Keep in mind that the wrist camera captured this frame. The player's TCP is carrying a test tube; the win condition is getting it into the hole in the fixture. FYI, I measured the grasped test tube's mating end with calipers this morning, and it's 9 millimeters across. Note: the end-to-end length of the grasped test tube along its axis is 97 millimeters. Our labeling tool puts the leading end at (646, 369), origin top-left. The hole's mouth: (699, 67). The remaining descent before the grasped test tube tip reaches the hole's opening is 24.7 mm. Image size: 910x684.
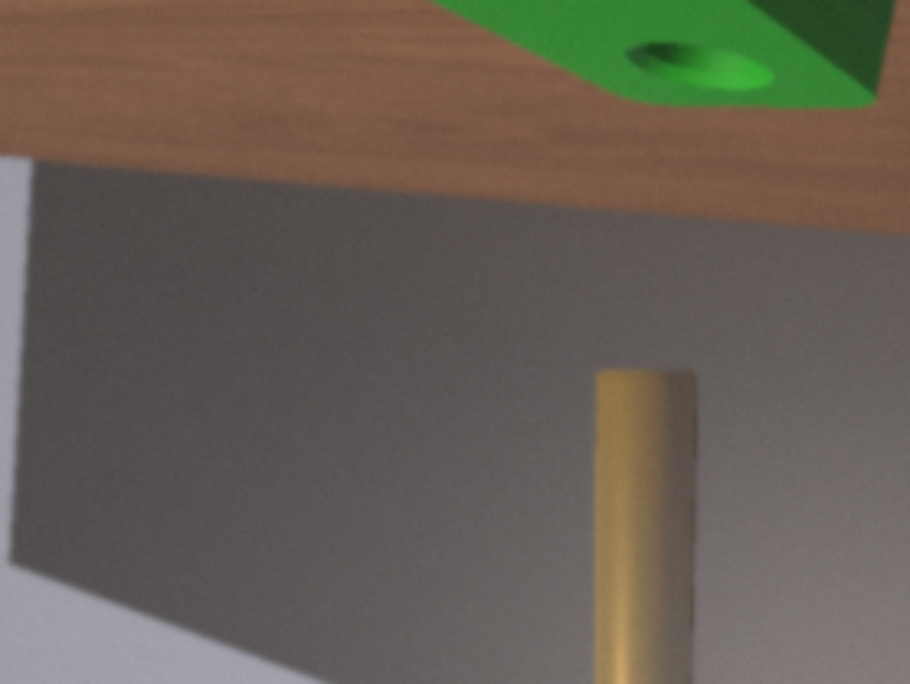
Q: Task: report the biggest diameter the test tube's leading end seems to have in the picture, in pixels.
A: 92
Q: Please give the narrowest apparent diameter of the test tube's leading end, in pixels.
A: 2
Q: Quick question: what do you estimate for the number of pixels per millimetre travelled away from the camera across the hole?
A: 3.2
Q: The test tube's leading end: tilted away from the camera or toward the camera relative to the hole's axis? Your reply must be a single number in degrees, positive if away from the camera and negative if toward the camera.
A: -1
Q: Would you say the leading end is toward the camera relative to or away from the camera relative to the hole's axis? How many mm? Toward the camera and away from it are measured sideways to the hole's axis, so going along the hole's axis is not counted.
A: 0.1 mm away
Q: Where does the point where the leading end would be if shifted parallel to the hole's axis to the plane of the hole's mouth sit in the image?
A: (698, 67)
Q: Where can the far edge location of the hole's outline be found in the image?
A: (696, 83)
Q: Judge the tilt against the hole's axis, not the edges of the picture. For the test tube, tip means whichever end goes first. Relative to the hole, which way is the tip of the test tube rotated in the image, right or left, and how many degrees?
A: Left, 10 degrees
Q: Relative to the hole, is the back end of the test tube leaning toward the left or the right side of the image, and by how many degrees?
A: Toward the right side, 10 degrees
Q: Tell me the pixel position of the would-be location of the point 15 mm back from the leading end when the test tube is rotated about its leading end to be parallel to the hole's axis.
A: (617, 538)
